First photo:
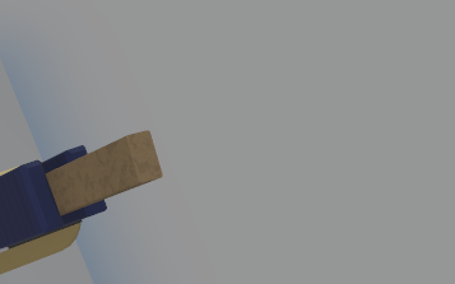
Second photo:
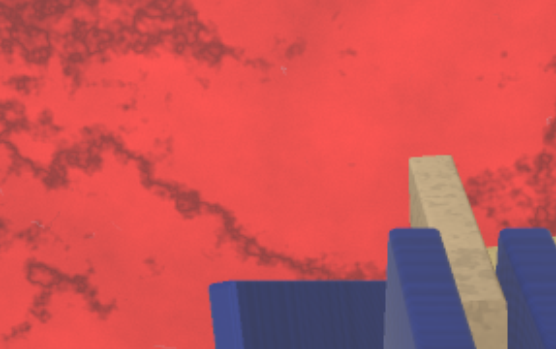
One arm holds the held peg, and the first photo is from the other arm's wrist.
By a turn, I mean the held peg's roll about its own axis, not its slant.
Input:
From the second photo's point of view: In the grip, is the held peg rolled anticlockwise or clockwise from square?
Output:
anticlockwise
